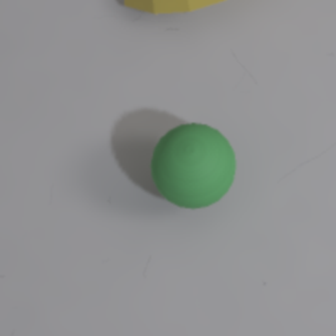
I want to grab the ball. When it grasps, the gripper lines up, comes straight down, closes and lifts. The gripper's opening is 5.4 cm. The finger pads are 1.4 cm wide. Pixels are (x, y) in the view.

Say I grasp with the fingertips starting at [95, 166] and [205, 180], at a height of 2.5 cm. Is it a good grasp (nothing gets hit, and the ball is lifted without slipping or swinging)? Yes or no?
No
